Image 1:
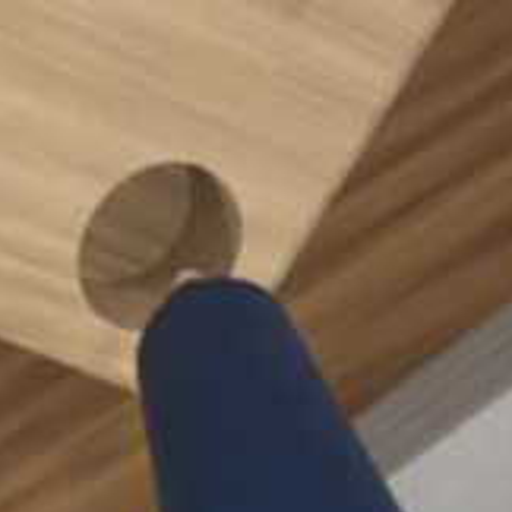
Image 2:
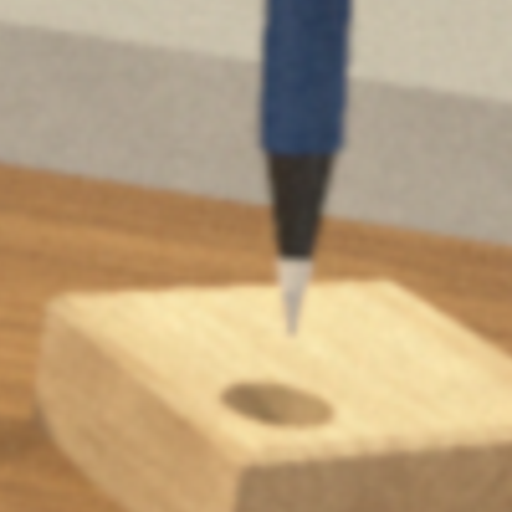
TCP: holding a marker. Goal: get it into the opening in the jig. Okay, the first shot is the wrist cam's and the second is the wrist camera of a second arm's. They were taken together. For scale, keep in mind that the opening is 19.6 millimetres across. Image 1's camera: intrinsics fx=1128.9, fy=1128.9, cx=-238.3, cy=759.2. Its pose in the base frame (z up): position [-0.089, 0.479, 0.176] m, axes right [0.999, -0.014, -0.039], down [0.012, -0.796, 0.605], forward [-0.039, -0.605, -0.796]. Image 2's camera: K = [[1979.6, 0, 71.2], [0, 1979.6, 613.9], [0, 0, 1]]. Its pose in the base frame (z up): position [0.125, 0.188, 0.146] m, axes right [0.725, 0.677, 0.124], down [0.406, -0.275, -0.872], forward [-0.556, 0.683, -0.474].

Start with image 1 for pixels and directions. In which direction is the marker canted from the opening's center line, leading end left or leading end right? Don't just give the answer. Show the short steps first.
Leading end at [184, 276]
50 mm back along its center line: [238, 429]
If it were straight, that would be at [348, 443]
The difference has a component of 109.7 px left
At about 12.83 px/mm, that's 109.7 / 12.83 = 8.6 mm
Its back end leans asin(8.6 / 50) = 10° that way, so its leading end points right
=> right

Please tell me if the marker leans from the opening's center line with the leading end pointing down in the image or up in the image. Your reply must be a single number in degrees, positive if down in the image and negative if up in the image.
+1
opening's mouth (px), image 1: [158, 250]
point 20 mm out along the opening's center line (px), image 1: [203, 295]
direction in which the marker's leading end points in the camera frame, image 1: [0.21, -0.58, 0.79]
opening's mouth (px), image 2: [278, 404]
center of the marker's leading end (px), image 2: [291, 335]
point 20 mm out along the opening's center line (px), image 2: [299, 289]
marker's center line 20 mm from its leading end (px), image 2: [297, 211]
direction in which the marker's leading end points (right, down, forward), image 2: [-0.01, 0.93, 0.36]
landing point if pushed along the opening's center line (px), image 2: [278, 404]
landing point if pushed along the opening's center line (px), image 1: [158, 250]

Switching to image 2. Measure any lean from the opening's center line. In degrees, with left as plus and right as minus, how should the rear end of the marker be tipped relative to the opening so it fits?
-8°
